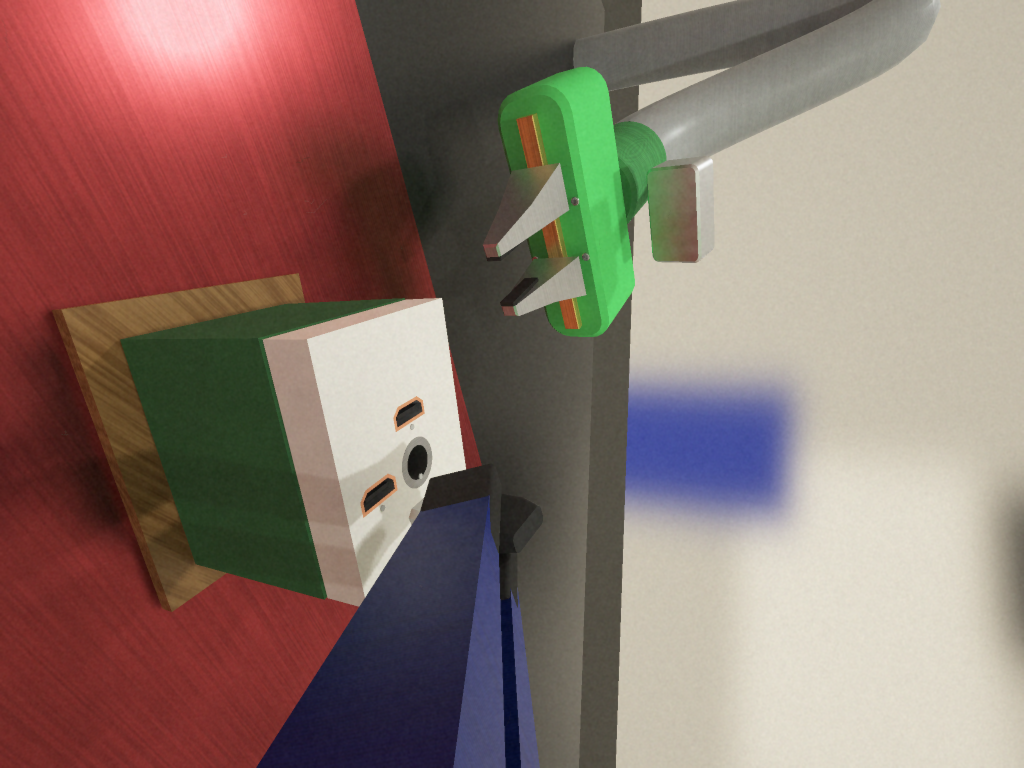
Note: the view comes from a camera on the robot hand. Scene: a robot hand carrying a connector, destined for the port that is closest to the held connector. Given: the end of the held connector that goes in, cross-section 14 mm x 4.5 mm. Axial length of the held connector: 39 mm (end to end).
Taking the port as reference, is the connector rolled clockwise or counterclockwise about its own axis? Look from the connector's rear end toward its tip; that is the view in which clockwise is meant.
Counterclockwise
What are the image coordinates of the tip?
(423, 504)
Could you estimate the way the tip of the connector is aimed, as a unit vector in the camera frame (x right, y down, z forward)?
[-0.81, -0.02, 0.58]
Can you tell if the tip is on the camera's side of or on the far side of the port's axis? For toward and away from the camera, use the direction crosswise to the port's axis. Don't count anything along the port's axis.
Far side
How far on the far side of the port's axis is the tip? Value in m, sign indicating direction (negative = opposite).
0.0068
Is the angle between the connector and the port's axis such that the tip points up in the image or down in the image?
Up
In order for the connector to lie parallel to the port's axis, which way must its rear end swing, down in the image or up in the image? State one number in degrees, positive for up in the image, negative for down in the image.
2.7
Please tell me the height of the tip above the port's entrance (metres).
0.0126
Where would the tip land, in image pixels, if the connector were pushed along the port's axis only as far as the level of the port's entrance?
(391, 499)
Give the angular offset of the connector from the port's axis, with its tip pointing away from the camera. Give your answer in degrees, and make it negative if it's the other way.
11.0
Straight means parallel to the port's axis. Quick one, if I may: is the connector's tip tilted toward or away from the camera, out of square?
Away
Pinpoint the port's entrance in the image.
(379, 492)
